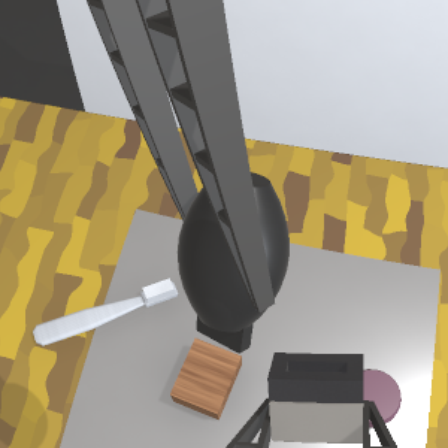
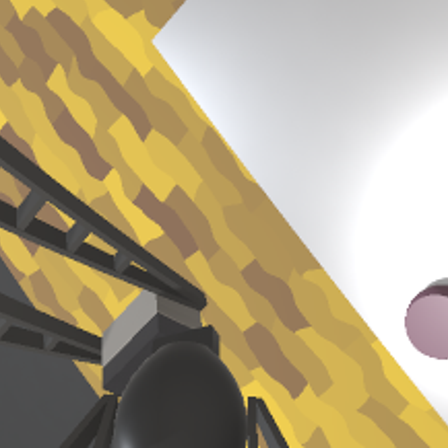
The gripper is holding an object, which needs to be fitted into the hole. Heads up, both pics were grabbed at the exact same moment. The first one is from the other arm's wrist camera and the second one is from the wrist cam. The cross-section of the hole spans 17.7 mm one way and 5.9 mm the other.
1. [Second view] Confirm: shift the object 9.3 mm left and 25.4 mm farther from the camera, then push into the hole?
No. Tilt the object's back end 7 degrees right and 7 degrees closer to the camera, pivoting on its tip. Twist it 28 degrees counterclockwise, as seen from its back end. Then make that move, and slide it straight in.

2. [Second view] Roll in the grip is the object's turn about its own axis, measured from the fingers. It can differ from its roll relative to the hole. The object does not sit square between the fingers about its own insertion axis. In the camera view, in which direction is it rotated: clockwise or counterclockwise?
Counterclockwise

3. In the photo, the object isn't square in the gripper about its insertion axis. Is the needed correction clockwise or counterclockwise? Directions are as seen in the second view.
Clockwise
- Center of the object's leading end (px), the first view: [222, 339]
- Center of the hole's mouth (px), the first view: [316, 366]
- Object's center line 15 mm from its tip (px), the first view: [227, 293]
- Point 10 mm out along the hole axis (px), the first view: [316, 337]
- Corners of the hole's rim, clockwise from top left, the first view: [288, 360], [347, 362], [346, 372], [286, 370]
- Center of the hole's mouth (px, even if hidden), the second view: [153, 372]
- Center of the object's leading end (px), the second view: [186, 336]
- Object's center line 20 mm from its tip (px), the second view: [182, 401]
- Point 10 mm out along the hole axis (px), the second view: [154, 398]
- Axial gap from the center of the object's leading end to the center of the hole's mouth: 12.9 mm
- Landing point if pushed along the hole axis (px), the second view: [182, 302]
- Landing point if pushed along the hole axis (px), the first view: [225, 377]
